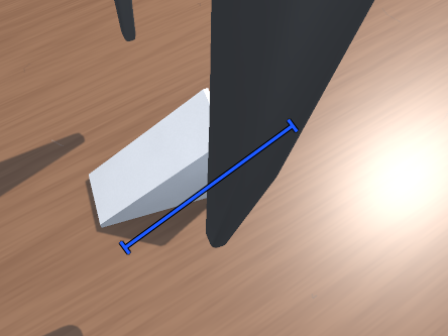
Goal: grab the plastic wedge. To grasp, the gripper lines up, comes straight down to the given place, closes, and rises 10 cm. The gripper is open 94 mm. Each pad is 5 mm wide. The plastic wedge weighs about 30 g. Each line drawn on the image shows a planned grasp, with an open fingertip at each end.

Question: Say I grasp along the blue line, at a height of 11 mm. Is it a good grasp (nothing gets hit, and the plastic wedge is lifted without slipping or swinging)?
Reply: No.
